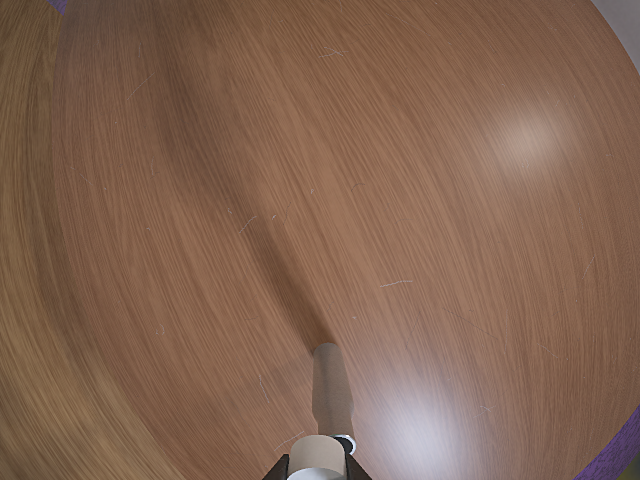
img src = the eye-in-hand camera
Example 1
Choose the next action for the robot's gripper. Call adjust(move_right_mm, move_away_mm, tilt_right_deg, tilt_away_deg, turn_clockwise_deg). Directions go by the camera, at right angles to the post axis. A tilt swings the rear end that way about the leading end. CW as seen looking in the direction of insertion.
adjust(8.2, 1.1, 1, 1, 0)
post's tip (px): [337, 448]
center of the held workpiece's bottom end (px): [317, 453]
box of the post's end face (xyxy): [317, 434, 356, 460]
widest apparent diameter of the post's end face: 39 px
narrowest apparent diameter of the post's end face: 26 px
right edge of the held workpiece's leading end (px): [344, 452]
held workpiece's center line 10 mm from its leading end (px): [317, 469]
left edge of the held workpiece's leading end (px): [290, 453]
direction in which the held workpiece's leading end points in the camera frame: [0.01, 0.02, 1.00]
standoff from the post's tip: 4 mm
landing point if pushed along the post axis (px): [317, 447]
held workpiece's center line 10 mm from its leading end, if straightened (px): [317, 470]
